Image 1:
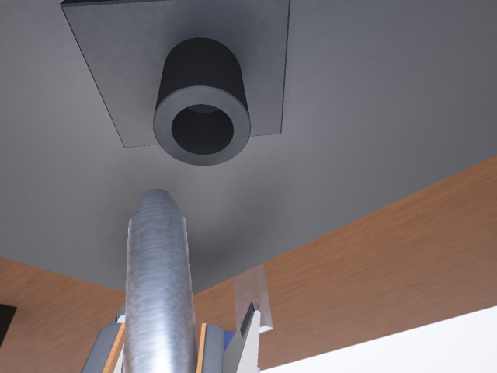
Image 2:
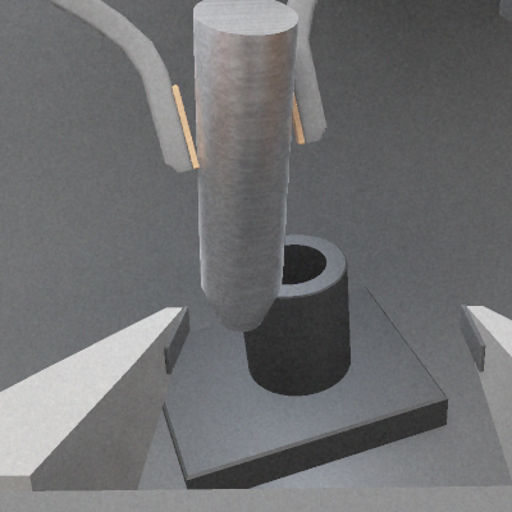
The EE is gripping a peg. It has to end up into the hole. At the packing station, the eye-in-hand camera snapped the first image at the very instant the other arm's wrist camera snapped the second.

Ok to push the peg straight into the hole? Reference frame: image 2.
No. Swing the peg's rear end 7° left and 5° away from the camera, pivoting on its tip. Shift the peg 13.4 mm right and 26.3 mm away from the camera. Then push it straight in.
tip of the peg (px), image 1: (157, 197)
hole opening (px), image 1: (203, 131)
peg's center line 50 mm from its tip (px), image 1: (162, 363)
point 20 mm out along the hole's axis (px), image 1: (203, 179)
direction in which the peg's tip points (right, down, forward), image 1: [-0.21, -0.79, 0.58]
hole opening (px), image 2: (290, 263)
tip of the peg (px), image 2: (241, 317)
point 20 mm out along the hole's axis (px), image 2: (284, 194)
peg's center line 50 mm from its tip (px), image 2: (244, 114)
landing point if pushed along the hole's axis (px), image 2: (243, 332)
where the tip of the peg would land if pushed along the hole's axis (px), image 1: (158, 187)
